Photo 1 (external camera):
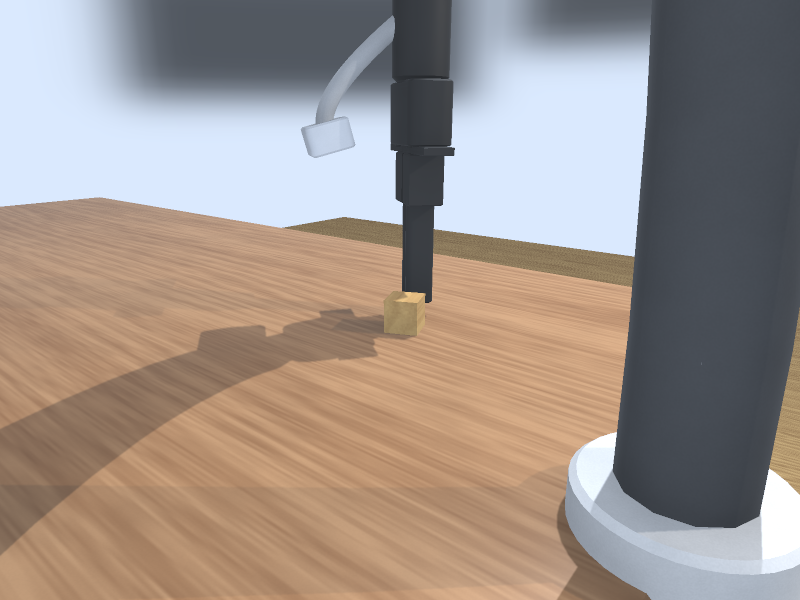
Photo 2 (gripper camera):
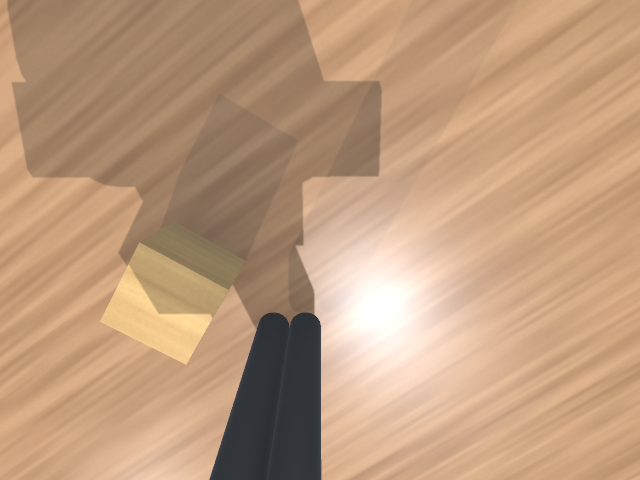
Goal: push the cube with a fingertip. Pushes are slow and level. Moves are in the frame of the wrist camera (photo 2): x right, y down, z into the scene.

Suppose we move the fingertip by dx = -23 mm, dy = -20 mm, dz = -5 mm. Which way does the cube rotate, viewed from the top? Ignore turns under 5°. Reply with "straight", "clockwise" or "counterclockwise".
counterclockwise
